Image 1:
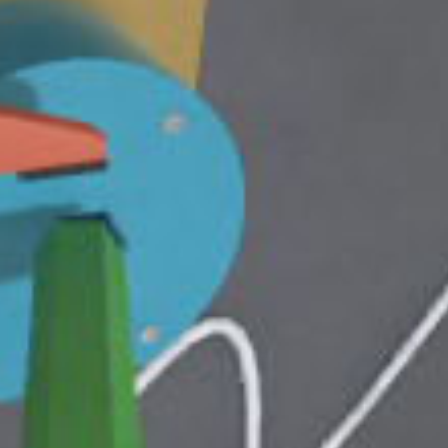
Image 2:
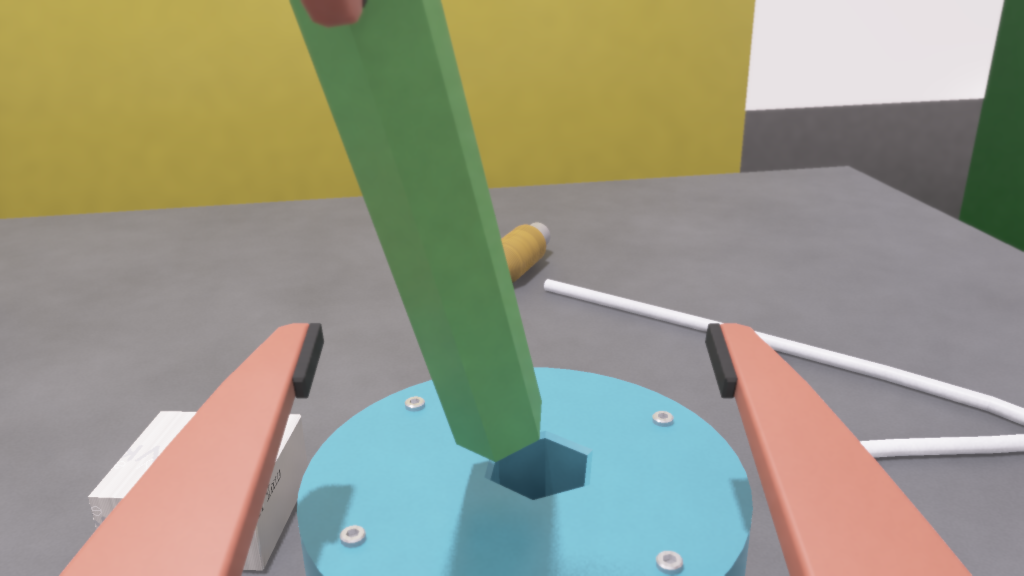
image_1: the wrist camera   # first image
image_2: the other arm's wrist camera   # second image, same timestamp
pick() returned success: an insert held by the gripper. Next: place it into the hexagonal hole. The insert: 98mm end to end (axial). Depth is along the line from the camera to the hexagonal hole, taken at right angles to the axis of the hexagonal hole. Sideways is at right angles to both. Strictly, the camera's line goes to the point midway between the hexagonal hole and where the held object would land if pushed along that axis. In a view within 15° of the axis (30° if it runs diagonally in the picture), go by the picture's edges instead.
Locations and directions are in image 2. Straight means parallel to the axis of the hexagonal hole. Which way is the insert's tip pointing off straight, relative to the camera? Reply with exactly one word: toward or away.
away

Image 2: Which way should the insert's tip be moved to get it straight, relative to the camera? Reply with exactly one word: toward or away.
toward

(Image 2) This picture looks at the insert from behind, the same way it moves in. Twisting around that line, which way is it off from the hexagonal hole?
Counterclockwise.

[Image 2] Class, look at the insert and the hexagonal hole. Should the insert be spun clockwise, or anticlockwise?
clockwise

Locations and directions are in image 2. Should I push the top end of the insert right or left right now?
Right

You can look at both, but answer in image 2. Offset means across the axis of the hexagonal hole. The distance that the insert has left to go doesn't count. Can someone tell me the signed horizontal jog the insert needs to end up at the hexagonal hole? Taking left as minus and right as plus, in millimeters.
+7.3 mm

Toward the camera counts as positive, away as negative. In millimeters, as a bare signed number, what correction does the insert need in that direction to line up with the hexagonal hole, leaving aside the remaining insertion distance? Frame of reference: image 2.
-3.6

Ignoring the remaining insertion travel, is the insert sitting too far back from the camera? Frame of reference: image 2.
No.

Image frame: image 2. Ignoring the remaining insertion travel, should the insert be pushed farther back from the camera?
Yes.
